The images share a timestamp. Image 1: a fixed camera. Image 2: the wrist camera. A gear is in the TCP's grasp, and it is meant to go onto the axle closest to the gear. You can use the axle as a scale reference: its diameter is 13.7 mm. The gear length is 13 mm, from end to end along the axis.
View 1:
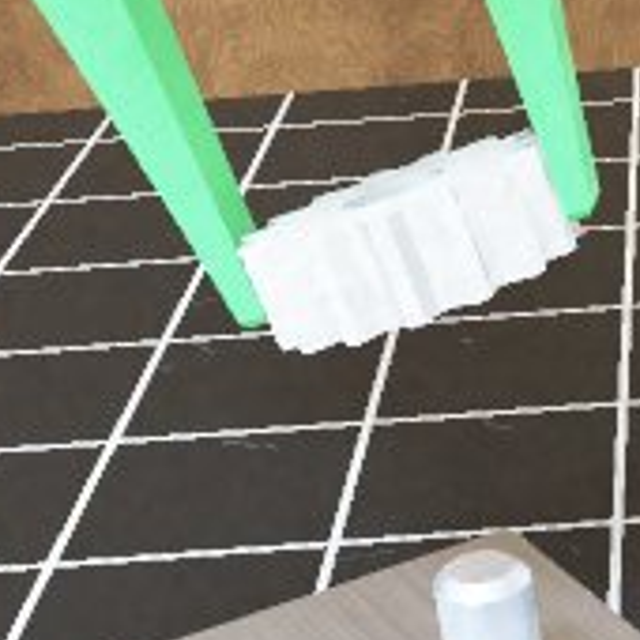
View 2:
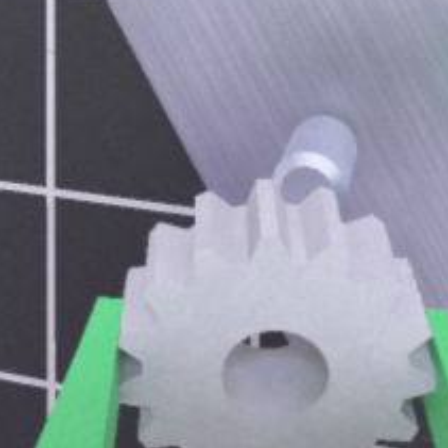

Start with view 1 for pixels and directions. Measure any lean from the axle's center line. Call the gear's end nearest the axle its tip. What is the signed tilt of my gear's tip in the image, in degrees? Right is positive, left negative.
12.7°

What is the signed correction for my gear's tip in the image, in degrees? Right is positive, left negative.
-12.7°

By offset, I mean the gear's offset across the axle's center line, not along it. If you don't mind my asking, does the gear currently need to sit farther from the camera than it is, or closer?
closer

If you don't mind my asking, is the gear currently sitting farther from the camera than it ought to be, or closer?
farther

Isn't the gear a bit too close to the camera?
No

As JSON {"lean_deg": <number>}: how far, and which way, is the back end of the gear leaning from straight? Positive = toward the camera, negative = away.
{"lean_deg": -10.3}

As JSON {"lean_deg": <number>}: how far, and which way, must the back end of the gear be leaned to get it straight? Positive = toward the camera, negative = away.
{"lean_deg": 10.3}
